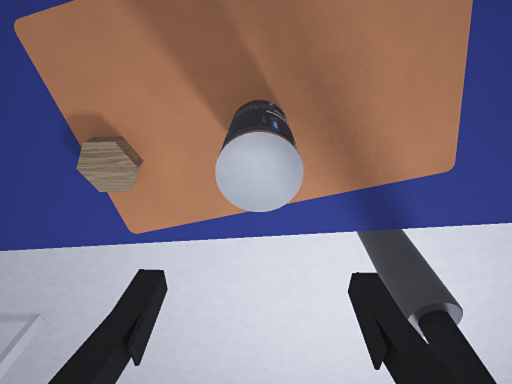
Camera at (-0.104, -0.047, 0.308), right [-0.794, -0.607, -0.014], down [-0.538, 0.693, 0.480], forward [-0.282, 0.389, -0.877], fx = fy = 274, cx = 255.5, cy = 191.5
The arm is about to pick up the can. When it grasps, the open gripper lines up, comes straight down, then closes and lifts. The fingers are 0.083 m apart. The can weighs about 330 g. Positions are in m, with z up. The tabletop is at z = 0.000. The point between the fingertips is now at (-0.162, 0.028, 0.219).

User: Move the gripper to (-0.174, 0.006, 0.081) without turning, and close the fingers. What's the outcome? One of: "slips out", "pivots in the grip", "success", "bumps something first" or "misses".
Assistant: bumps something first

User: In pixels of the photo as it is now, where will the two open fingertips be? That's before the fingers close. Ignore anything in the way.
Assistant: (237, 151) and (332, 152)

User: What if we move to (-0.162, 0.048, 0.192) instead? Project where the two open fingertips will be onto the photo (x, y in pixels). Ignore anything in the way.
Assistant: (163, 263) and (309, 265)

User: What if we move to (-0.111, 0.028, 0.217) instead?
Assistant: (57, 221) and (261, 223)

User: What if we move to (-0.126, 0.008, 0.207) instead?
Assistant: (122, 193) and (318, 196)

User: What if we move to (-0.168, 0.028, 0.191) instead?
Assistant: (191, 246) and (343, 248)
